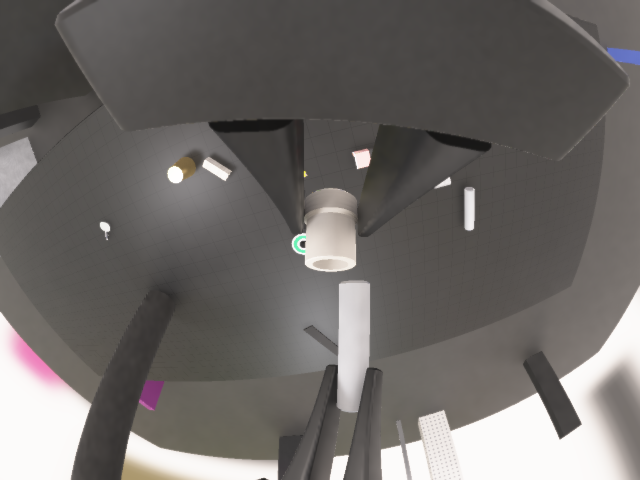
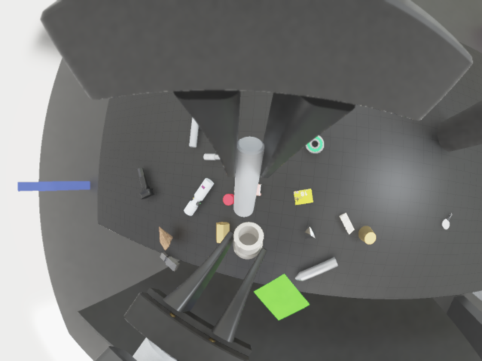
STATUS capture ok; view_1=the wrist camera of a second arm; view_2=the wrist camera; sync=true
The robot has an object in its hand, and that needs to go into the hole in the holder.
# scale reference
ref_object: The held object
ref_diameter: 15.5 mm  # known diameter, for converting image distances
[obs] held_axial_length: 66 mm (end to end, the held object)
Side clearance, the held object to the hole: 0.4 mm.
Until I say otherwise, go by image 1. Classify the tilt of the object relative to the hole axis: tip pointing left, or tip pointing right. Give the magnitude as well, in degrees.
0.0°

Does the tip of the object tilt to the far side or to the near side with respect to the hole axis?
near side

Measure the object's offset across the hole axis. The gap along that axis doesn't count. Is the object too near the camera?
No

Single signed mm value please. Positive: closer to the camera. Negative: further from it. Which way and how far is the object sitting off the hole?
-18.0

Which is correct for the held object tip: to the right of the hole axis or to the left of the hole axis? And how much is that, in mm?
right, 11.3 mm

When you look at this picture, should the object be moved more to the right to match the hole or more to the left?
left

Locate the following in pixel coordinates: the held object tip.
(354, 281)

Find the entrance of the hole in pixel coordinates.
(330, 264)

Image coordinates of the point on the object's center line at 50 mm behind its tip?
(352, 379)

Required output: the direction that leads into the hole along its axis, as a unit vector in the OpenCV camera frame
[0.04, -0.92, 0.38]

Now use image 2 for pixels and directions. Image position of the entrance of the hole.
(248, 235)

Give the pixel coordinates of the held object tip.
(243, 209)

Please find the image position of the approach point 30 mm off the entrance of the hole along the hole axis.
(250, 221)

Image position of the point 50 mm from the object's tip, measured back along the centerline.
(248, 164)

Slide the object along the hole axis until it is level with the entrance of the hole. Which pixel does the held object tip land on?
(243, 211)

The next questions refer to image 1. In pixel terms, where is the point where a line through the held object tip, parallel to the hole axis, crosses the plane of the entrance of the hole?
(354, 274)

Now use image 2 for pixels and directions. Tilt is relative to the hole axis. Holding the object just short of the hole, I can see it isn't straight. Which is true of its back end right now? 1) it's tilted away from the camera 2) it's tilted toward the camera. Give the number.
1

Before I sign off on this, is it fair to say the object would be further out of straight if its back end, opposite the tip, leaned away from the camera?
Yes

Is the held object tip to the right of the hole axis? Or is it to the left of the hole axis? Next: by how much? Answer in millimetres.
left, 5.4 mm

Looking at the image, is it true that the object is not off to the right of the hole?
Yes
